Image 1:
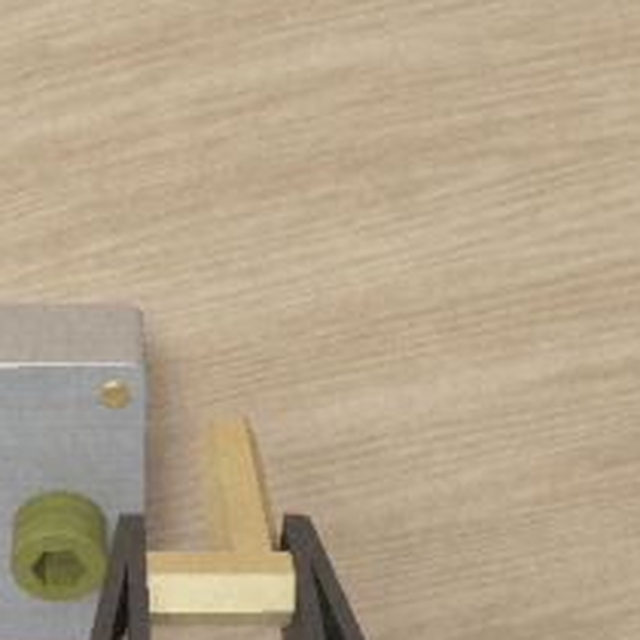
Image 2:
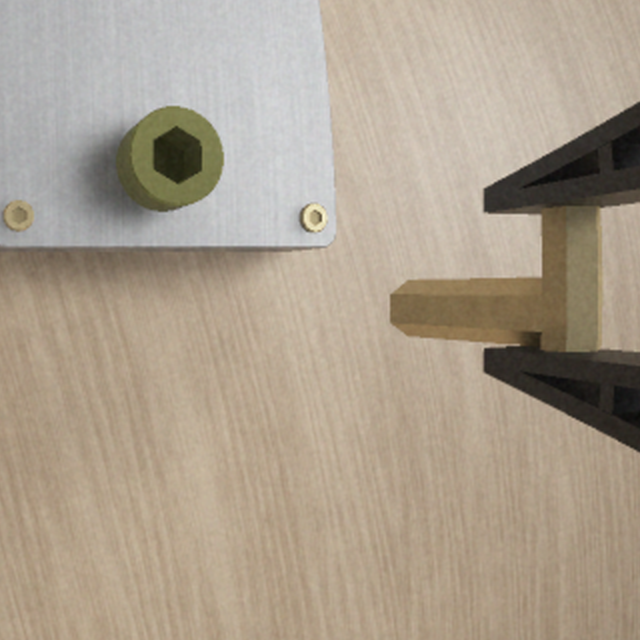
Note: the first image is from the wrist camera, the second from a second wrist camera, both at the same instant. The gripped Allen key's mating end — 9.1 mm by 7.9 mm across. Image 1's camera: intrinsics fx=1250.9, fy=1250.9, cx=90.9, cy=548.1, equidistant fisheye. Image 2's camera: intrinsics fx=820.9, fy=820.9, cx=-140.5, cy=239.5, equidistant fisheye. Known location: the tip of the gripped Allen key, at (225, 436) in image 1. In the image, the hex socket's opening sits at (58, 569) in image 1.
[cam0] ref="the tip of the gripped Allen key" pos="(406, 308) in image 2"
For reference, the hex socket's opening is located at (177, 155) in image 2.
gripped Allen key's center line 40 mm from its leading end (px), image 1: (254, 604)
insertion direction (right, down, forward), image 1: [0.00, -0.68, 0.74]
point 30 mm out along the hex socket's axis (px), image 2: (237, 120)
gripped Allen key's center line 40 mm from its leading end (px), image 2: (589, 313)
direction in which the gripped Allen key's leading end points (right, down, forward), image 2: [-0.02, 0.05, 1.00]
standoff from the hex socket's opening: 10.9 mm
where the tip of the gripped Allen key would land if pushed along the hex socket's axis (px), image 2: (375, 306)
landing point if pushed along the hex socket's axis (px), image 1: (219, 392)
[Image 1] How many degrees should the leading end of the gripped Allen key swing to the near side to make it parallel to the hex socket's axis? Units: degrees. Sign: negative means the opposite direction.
+7
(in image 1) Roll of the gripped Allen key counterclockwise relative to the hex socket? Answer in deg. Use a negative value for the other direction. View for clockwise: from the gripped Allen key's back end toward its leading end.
0
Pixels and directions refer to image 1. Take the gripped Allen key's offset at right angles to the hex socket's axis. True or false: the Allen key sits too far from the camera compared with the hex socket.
False
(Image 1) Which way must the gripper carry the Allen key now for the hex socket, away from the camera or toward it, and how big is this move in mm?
Away from the camera, 35.7 mm.
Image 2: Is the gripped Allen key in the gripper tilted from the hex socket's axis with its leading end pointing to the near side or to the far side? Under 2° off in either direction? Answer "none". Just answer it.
near side
